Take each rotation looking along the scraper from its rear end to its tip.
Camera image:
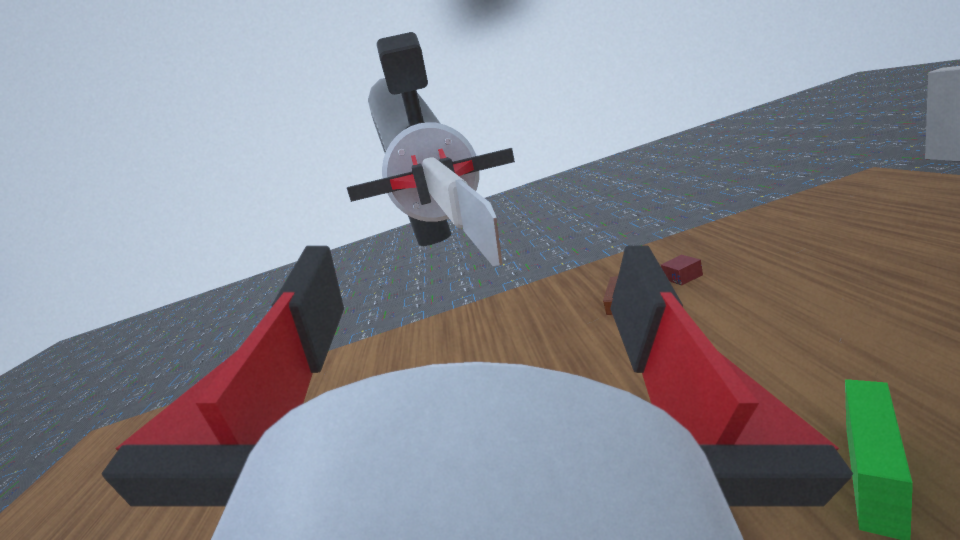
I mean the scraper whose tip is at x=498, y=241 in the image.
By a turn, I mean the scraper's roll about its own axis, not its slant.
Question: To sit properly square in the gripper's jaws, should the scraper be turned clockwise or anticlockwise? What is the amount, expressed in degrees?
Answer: Clockwise, 4 degrees
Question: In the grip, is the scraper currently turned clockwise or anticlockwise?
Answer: Anticlockwise
